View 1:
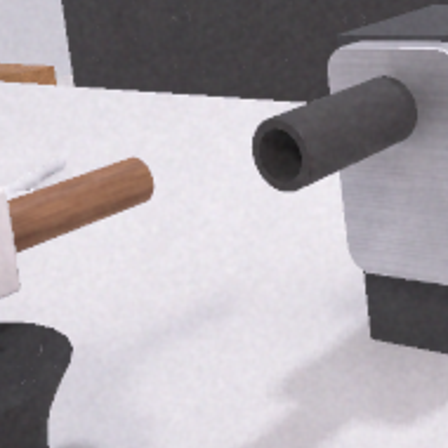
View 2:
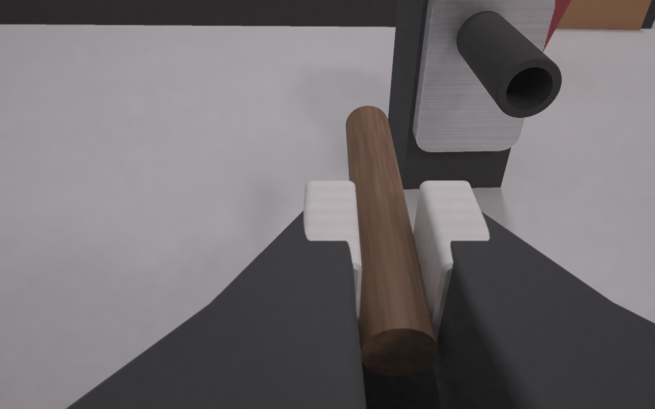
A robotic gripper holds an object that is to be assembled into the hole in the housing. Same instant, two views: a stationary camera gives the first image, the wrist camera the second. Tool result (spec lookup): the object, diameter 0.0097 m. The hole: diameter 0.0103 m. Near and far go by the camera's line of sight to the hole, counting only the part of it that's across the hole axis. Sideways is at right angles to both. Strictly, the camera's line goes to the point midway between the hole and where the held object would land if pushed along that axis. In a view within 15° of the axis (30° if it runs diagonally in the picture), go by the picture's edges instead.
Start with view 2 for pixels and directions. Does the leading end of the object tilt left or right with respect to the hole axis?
Right
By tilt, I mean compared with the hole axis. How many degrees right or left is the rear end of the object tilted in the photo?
2° left.
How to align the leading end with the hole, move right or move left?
Right
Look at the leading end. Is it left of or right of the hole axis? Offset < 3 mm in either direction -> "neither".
Left
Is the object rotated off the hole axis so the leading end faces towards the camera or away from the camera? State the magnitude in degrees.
Away, 1 degree
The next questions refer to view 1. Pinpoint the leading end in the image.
[137, 179]
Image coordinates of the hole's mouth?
[280, 155]
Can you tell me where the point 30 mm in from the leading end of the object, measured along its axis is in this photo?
[13, 225]
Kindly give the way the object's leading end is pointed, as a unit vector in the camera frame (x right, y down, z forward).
[0.61, -0.19, 0.77]
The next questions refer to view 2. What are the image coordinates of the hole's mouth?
[529, 89]
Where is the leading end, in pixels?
[367, 125]
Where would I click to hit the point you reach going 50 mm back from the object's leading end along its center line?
[390, 290]
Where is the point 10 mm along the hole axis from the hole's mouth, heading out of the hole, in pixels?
[547, 109]
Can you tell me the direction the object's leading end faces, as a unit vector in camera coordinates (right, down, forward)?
[0.00, -0.60, 0.80]
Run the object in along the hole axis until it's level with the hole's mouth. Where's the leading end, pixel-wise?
[365, 119]
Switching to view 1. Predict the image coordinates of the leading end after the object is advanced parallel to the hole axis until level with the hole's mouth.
[147, 175]
